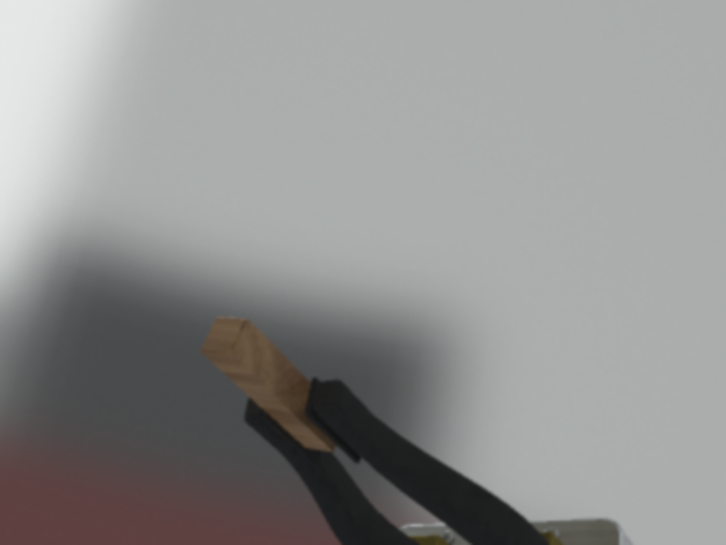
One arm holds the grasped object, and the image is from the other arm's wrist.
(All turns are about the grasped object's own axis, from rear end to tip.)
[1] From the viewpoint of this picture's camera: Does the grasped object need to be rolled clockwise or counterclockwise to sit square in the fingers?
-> counterclockwise
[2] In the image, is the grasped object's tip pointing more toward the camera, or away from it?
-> toward
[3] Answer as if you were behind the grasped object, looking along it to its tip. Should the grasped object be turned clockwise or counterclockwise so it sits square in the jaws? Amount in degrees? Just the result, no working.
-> clockwise, 14°
